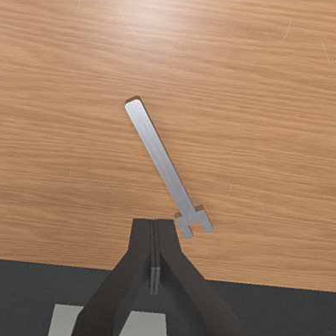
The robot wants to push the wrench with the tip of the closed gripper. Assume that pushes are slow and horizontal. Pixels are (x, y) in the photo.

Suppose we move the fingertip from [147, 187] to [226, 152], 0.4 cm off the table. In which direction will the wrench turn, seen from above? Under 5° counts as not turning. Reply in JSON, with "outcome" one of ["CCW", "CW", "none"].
{"outcome": "CW"}
